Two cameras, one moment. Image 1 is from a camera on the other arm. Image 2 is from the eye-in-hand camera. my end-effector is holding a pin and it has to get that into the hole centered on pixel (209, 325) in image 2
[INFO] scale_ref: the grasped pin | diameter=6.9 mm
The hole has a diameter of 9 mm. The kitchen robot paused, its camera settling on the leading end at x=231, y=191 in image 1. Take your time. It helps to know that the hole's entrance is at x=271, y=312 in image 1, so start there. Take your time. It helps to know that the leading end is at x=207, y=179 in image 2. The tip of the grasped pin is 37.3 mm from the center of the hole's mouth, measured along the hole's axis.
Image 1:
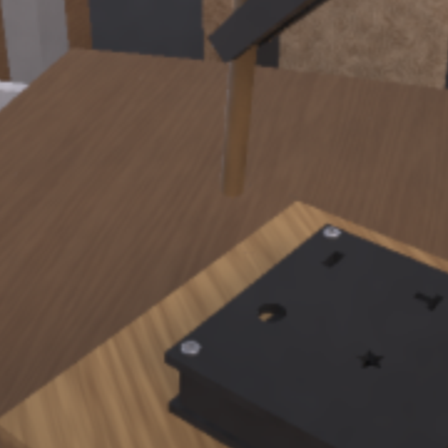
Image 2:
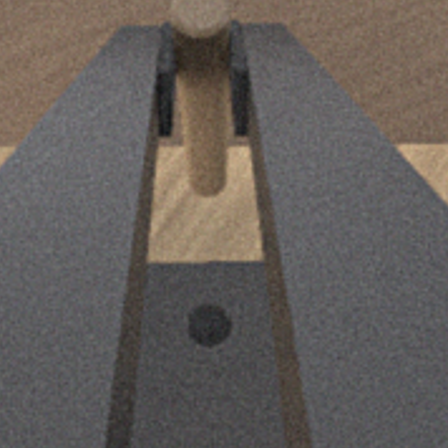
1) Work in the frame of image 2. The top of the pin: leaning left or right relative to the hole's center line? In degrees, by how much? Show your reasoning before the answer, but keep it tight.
Leading end at x=207, y=179
50 mm back along its center line: x=202, y=55
If it were straight, that would be at x=206, y=18
The difference has a component of 4.4 px left
At about 7.85 px/mm, that's 4.4 / 7.85 = 0.6 mm
Its top leans asin(0.6 / 50) = 1° that way, so its leading end points right
So: Left, 1 degree

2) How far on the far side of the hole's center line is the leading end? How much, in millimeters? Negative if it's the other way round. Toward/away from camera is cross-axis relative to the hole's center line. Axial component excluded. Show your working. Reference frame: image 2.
Image 2: leading end at x=207, y=179, hole at x=209, y=325
Image 1: leading end at x=231, y=191, hole at x=271, y=312
Let g be the gap along the axis, d the offset away from image 2's camera, and s the offset to the right in image 2
s ≈ -0.1 mm
In image 2 it looks 24.8 mm out along the axis: 0.28 g + 0.96 d = 24.8
In image 1 it looks 34.2 mm out along the axis: 0.77 g + 0.37 d + 0.52 s = 34.2
Solving: g = 37.3 mm, d = 15.0 mm
So: 15.0

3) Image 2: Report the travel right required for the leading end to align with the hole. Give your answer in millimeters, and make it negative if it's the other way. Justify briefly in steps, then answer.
Leading end at x=207, y=179, hole at x=209, y=325
Gap along the axis ≈ 37.3 mm
Pushed straight in, it lands at x=208, y=253
Its miss has a component of 0.3 px left
Scale that way ≈ 4.95 px/mm
Offset = 0.3 / 4.95 = 0.1 mm
So: 0.1

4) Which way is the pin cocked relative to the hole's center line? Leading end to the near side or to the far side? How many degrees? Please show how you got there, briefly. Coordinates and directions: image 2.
Leading end at x=207, y=179
50 mm back along its center line: x=202, y=55
If it were straight, that would be at x=206, y=18
The difference has a component of 35.4 px to the near side
At about 6.68 px/mm, that's 35.4 / 6.68 = 5.3 mm
Its top leans asin(5.3 / 50) = 6° that way, so its leading end points to the far side
So: Far side, 6 degrees

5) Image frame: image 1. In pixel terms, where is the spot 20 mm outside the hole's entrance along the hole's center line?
x=273, y=259

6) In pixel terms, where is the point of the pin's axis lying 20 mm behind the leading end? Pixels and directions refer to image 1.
x=236, y=132

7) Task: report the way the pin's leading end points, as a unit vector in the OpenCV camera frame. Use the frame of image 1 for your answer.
[-0.06, 0.81, 0.59]

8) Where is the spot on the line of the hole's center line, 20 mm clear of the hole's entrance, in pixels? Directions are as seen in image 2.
x=208, y=294

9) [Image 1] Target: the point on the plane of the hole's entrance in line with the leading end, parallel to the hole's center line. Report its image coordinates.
x=232, y=293
